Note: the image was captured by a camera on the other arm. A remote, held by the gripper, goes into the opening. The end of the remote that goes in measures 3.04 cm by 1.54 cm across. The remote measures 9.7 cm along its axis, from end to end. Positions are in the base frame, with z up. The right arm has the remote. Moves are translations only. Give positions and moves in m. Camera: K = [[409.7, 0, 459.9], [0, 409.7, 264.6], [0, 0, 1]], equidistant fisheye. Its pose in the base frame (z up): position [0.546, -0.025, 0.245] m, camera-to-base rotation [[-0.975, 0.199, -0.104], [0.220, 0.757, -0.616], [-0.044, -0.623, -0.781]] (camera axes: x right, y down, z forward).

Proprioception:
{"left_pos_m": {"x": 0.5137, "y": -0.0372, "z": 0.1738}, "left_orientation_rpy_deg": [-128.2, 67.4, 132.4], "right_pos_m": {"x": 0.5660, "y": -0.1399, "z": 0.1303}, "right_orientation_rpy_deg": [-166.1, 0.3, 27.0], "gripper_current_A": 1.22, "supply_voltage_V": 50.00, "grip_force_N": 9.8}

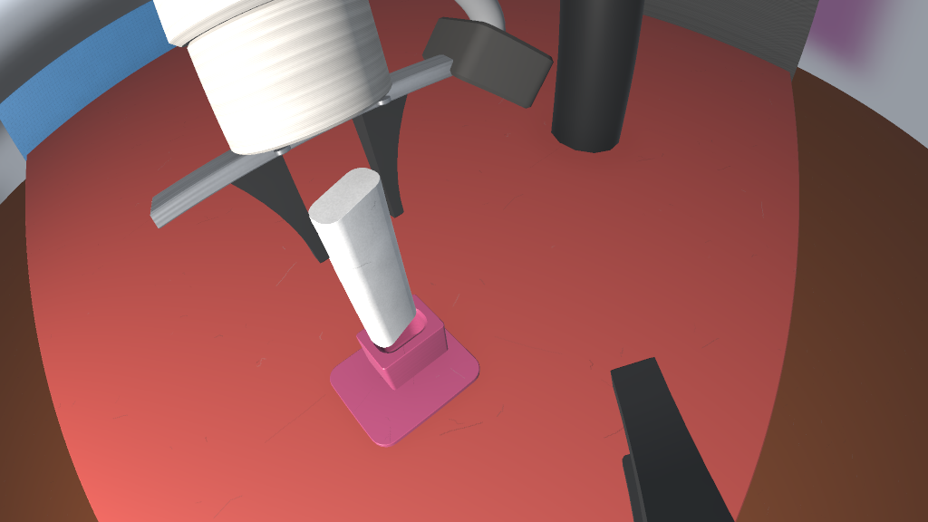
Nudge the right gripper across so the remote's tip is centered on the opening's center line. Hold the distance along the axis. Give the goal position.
{"x": 0.5646, "y": -0.1454, "z": 0.1303}

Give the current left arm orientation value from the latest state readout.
[-128.2, 67.4, 132.4]

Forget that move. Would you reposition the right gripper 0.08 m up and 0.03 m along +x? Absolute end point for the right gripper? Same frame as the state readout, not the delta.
{"x": 0.5960, "y": -0.1399, "z": 0.2103}
